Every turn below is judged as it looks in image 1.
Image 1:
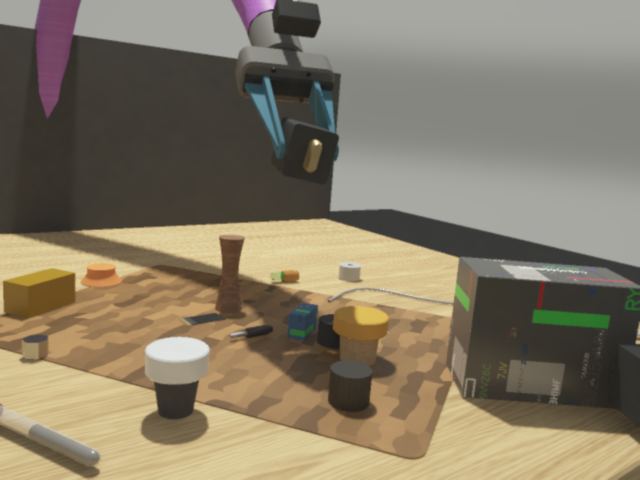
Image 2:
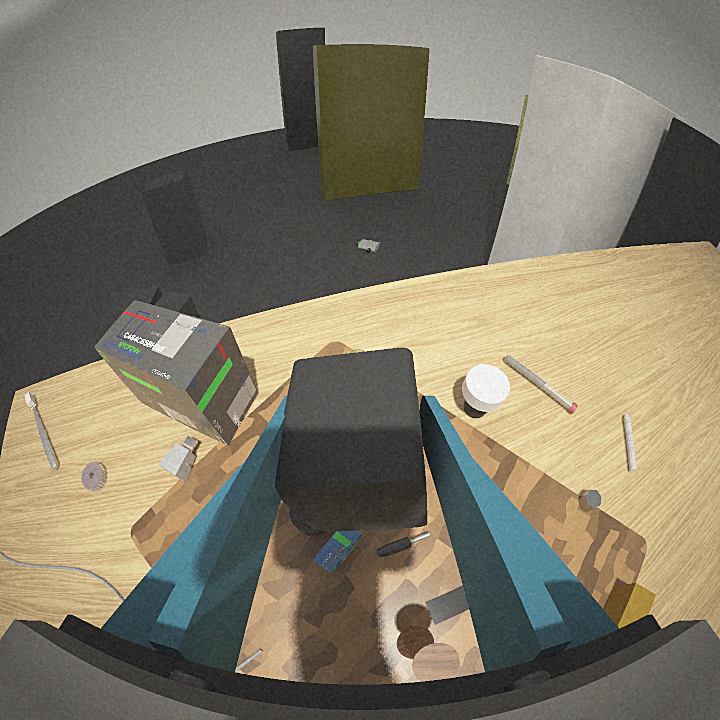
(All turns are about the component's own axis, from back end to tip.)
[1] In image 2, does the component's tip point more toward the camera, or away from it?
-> Away

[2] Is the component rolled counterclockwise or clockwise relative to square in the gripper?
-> Clockwise
